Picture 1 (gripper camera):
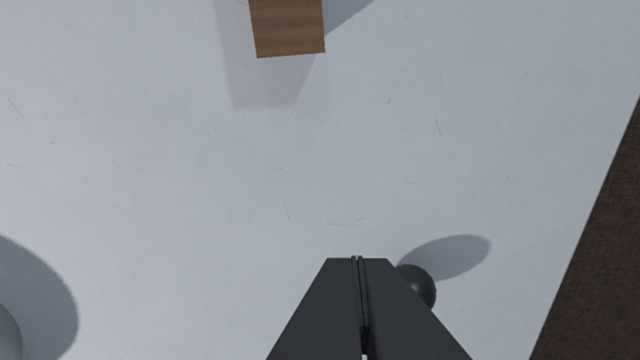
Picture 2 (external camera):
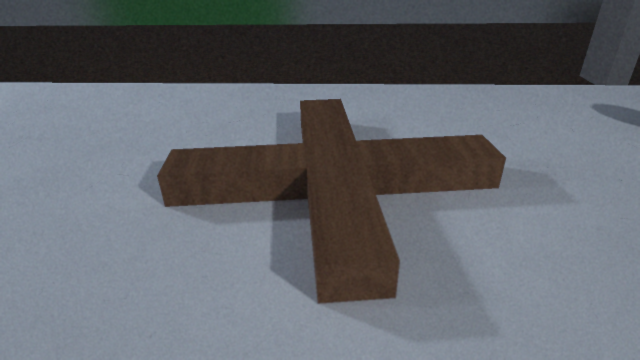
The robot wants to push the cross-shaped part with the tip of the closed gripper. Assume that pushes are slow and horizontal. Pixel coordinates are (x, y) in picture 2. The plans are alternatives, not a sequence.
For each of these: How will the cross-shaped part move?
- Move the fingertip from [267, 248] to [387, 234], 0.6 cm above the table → It slides, and turns counterclockwise by about 20° (seen from above).
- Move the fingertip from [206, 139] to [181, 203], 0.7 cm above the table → It slides, and turns counterclockwise by about 25° (seen from above).
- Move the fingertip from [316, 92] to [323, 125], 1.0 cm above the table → It slides along with almost no turn.
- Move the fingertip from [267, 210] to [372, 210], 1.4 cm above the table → It slides, and turns counterclockwise by about 20° (seen from above).
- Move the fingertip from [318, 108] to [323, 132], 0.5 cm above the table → It slides along with almost no turn.
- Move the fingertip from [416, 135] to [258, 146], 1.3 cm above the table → It slides, and turns counterclockwise by about 35° (seen from above).
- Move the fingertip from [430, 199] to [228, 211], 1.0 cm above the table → It slides, and turns clockwise by about 40° (seen from above).
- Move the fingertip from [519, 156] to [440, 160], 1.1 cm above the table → It slides along with almost no turn.
